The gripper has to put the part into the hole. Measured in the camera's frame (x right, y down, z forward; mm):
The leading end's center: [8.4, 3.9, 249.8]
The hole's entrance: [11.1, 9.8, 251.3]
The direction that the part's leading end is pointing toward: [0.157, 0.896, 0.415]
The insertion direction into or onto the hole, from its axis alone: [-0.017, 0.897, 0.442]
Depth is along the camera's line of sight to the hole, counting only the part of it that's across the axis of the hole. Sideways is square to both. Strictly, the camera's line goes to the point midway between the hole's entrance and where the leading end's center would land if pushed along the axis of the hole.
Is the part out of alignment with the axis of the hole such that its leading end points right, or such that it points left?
Right
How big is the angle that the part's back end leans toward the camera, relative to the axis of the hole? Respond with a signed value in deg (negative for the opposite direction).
-0.8
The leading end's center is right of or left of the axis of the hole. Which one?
Left
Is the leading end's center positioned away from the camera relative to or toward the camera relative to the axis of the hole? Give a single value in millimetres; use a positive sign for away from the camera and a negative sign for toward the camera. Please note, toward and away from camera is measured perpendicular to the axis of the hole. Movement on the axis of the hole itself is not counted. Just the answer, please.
1.0
